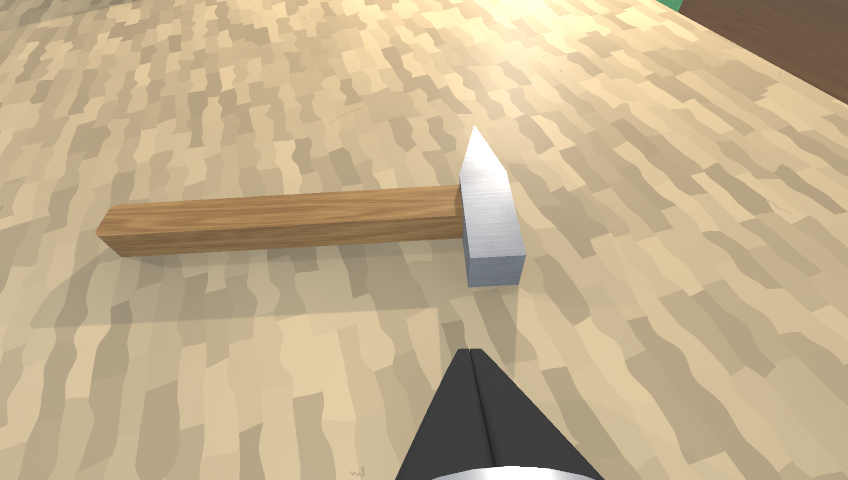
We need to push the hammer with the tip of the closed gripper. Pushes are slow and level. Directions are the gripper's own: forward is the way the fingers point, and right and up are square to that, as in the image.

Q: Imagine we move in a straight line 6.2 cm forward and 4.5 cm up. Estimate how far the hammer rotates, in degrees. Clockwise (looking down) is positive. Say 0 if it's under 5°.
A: 0
